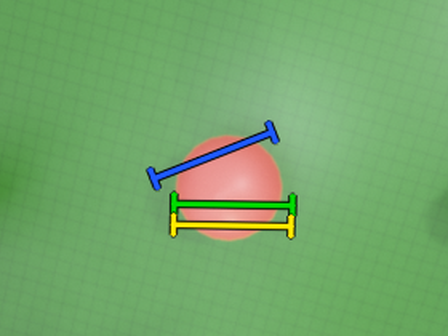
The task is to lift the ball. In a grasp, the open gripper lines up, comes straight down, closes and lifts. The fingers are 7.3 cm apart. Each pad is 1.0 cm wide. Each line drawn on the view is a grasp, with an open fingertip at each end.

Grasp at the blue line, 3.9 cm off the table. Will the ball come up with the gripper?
No.
